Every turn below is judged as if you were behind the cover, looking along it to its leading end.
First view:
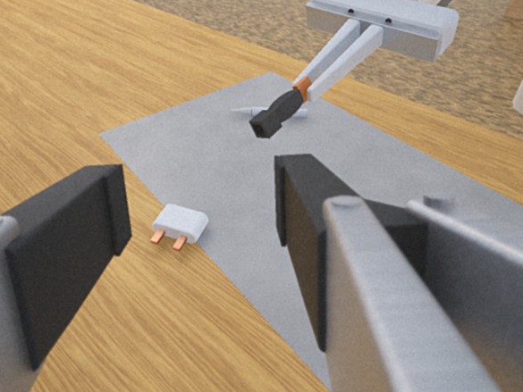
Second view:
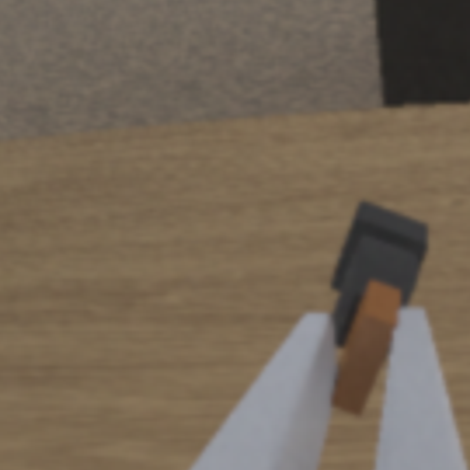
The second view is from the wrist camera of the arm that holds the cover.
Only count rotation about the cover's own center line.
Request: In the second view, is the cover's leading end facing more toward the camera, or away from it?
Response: away

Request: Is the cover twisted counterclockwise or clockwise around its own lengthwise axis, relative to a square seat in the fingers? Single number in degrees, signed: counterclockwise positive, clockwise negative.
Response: -24

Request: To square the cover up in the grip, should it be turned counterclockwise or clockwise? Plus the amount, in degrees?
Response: 24° counterclockwise
